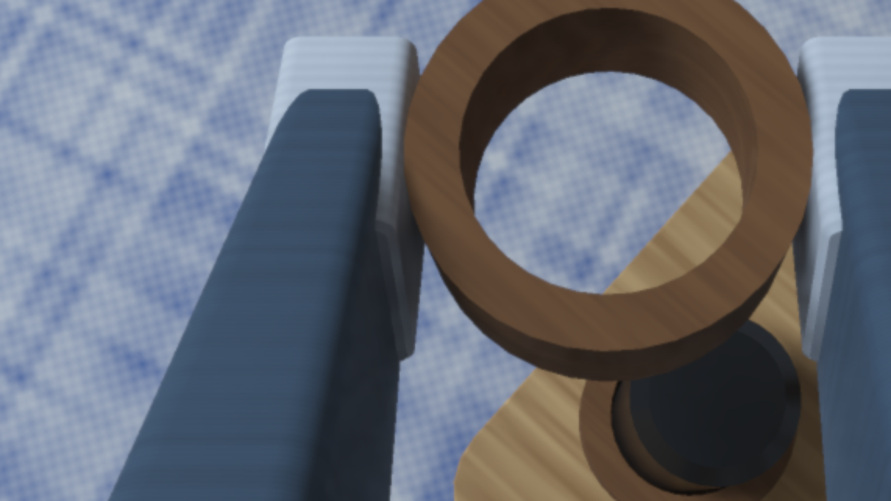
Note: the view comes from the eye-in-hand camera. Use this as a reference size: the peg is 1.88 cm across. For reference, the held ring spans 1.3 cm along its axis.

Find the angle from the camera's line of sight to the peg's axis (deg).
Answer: 7.5°
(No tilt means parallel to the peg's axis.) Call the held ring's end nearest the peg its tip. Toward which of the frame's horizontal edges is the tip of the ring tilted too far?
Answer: Toward the bottom edge
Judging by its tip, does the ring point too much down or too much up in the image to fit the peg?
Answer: down
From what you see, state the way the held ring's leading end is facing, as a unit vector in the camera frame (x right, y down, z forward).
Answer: [0.00, 0.32, 0.95]
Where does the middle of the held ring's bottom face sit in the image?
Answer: (608, 198)
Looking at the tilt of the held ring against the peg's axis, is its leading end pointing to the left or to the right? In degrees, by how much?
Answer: Right, 2.5°
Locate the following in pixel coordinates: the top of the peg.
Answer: (717, 396)
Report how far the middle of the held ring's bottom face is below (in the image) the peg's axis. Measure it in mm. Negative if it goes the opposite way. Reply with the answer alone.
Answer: -11
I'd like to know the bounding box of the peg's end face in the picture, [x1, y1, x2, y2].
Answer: [649, 327, 785, 467]
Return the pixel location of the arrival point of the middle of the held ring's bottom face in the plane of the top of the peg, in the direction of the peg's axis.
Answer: (586, 294)
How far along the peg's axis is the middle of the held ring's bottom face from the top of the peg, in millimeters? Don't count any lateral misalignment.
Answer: Can't tell exactly when looking along the axis: probably 46 to 64 mm. A side view would help.
